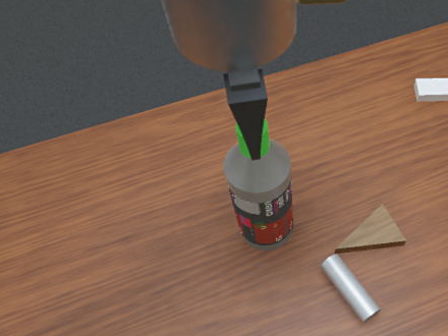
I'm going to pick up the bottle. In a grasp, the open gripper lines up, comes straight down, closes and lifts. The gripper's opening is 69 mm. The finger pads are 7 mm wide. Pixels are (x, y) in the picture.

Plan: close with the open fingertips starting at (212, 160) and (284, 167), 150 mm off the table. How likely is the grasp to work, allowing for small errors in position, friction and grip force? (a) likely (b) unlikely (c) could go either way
c
